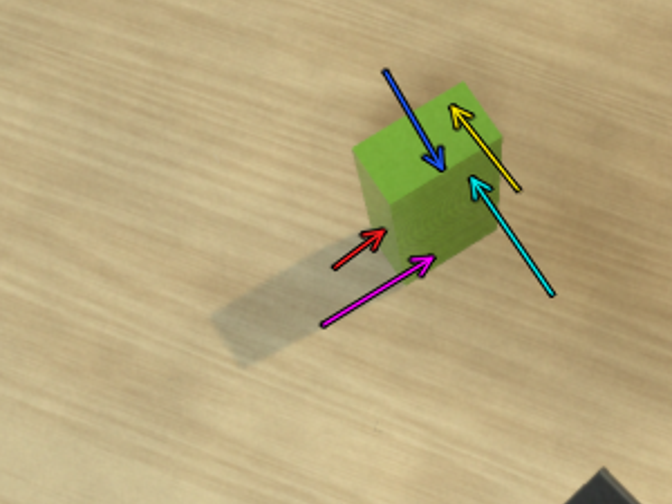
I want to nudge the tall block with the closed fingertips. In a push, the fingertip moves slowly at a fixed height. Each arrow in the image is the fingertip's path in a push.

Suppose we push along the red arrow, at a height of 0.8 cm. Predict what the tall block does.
It slides, and turns clockwise by about 10° (seen from above).
